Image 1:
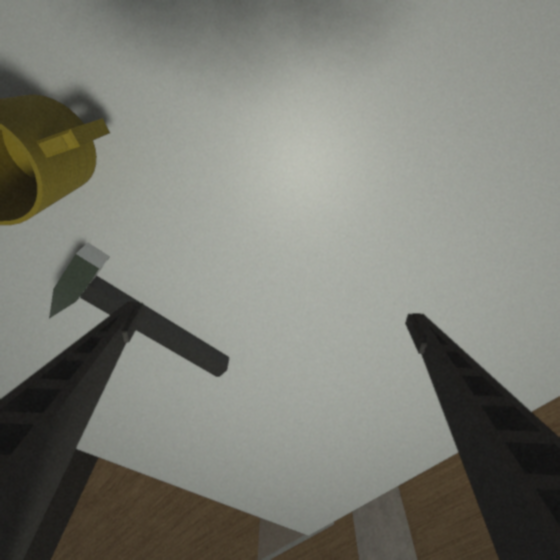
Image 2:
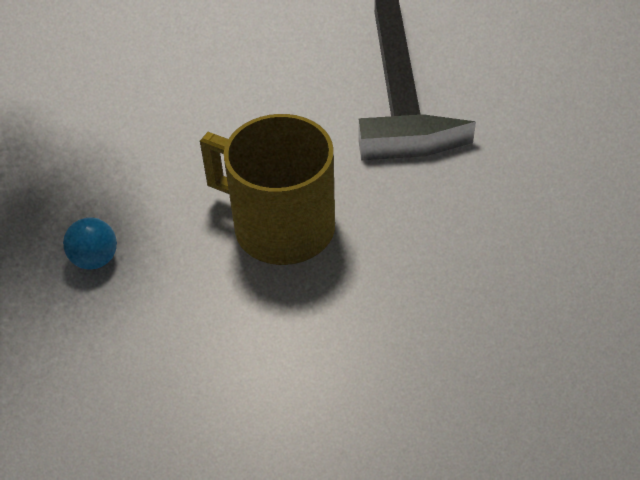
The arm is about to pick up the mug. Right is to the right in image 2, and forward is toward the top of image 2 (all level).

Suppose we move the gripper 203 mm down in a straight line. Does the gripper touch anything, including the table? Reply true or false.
false
